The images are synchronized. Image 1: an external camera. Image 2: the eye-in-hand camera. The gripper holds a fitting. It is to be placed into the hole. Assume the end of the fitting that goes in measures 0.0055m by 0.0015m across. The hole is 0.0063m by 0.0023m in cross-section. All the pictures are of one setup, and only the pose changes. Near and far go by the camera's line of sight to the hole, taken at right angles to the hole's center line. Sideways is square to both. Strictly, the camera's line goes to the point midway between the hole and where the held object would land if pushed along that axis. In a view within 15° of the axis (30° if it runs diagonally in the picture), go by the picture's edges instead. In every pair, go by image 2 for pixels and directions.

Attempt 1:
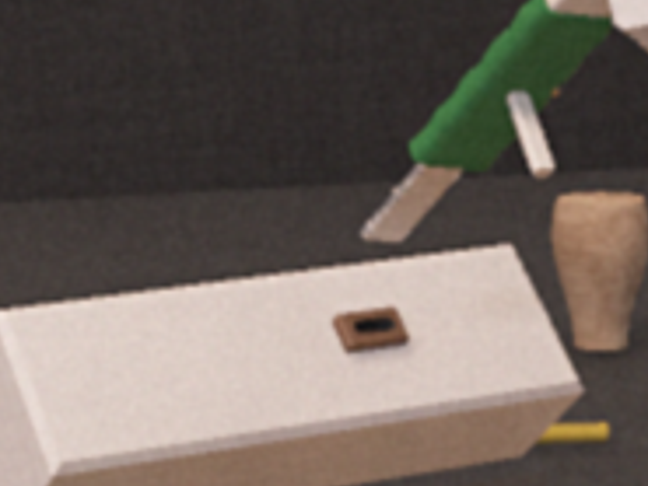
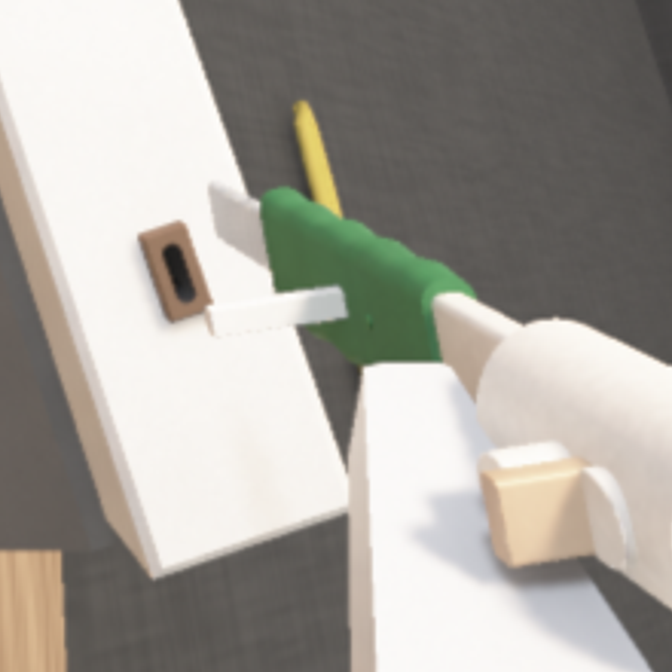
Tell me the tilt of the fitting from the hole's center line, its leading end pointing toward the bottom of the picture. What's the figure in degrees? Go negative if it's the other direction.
-2.5
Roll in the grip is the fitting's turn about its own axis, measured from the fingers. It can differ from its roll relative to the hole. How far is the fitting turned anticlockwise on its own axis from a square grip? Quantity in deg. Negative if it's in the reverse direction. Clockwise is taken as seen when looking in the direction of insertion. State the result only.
8.0
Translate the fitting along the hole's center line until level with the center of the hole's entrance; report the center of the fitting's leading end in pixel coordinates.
(145, 175)
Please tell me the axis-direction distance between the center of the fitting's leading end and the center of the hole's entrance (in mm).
23.2 mm

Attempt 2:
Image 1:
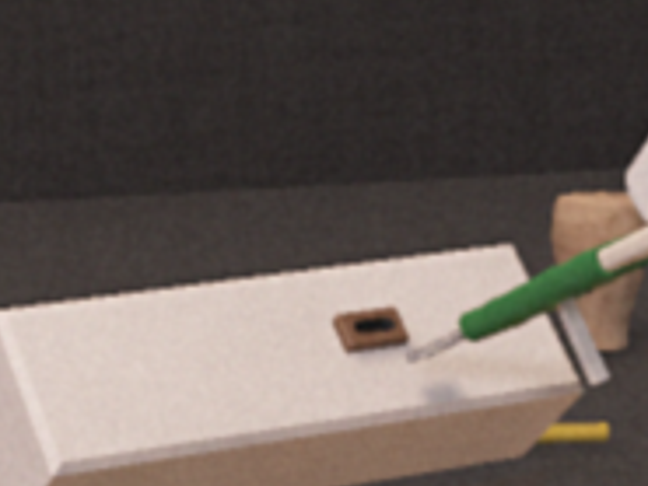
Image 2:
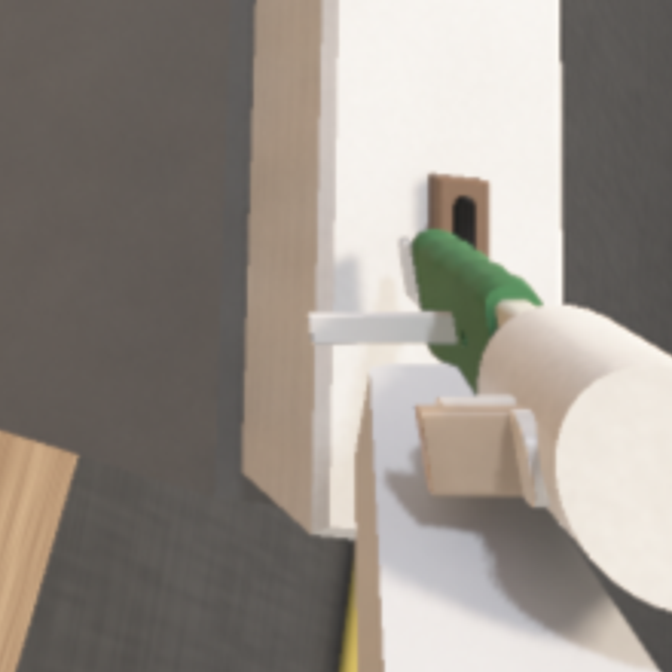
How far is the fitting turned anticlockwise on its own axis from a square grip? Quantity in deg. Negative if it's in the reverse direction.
3.7
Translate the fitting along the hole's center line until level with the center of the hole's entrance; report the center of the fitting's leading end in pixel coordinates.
(400, 263)
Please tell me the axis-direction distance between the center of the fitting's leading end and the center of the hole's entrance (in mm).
1.9 mm

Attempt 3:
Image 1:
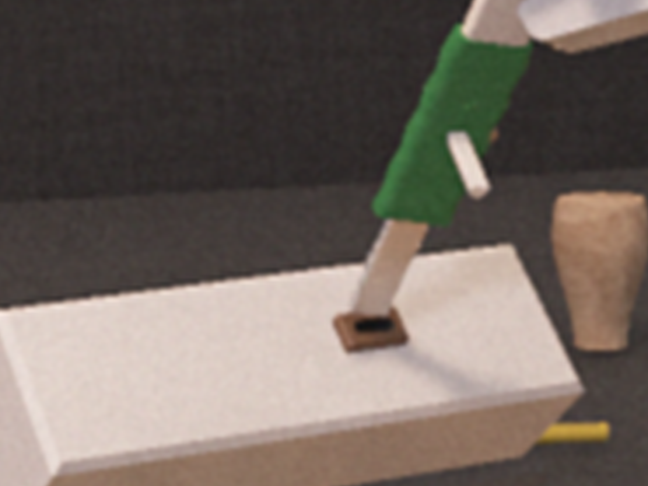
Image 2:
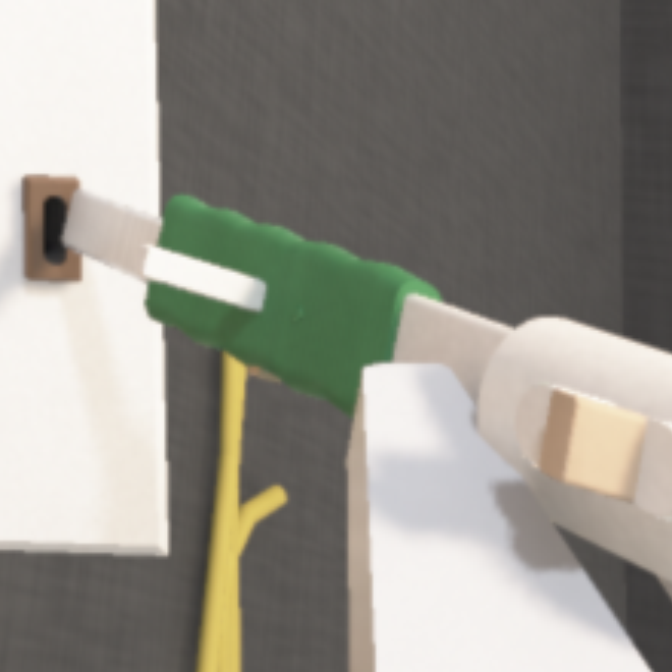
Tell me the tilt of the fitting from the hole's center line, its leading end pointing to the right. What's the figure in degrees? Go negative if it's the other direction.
-14.8
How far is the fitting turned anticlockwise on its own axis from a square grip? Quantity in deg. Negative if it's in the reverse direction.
-18.0
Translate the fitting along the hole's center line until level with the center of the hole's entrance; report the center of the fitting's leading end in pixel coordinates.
(70, 215)
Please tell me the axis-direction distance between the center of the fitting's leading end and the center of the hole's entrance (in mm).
1.7 mm
